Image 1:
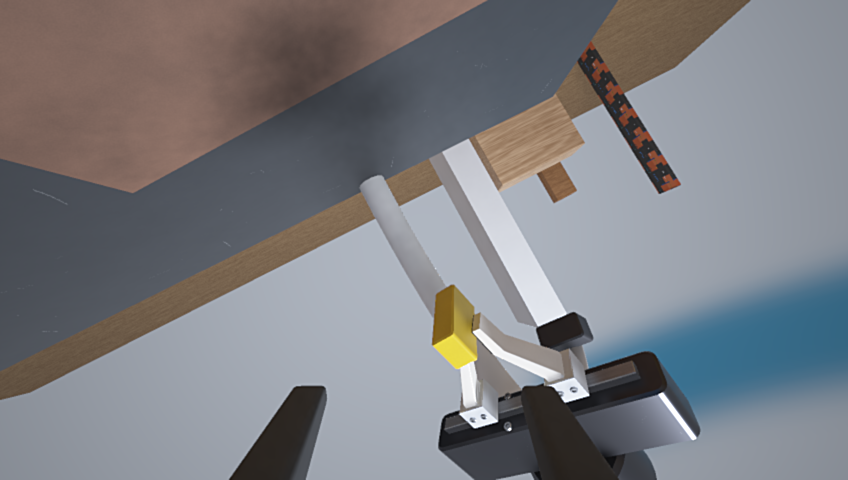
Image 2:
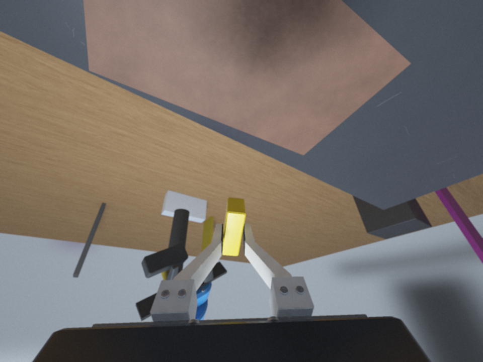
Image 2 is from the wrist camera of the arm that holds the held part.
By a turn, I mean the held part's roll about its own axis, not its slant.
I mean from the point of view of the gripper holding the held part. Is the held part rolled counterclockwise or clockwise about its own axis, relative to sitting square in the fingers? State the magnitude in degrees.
8° clockwise

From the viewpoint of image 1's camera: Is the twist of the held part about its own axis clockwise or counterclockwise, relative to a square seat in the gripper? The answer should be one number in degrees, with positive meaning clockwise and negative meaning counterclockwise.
-8

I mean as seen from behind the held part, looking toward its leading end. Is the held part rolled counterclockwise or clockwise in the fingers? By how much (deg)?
8° clockwise
